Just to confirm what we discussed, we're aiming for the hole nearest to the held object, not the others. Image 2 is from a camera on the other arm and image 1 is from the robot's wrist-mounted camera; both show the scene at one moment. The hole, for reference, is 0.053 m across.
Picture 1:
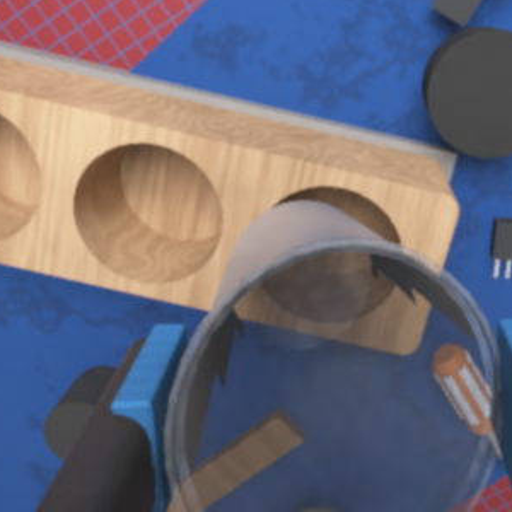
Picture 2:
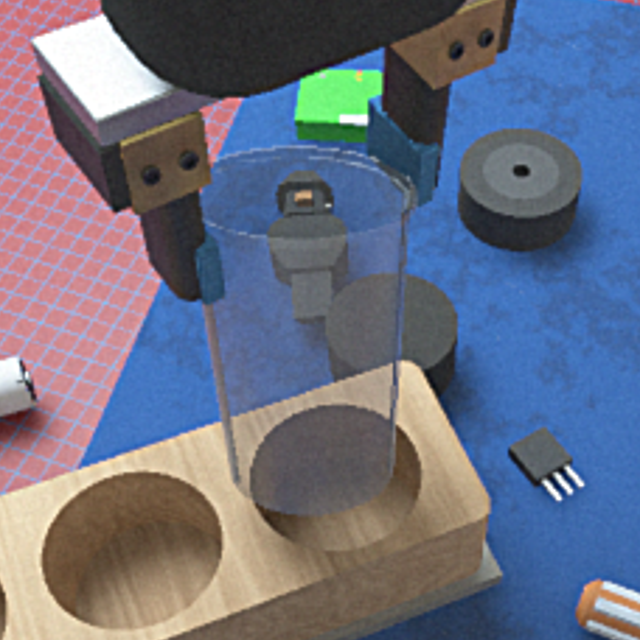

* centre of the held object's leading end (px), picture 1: (302, 274)
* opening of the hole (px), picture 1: (327, 257)
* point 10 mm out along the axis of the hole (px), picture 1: (324, 273)
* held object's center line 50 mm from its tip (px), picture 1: (322, 337)
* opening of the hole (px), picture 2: (335, 474)
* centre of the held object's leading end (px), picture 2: (312, 463)
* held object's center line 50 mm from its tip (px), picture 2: (304, 307)
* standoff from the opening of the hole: 12.4 mm
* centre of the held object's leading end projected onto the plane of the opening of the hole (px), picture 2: (315, 485)
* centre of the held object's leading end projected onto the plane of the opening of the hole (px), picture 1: (307, 255)
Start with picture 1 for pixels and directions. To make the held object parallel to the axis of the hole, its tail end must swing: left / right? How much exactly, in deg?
left, 9.9°
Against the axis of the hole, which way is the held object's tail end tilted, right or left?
right
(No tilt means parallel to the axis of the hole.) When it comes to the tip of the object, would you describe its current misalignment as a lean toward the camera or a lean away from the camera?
Away
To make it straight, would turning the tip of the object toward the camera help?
Yes
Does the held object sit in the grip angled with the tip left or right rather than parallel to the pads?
left
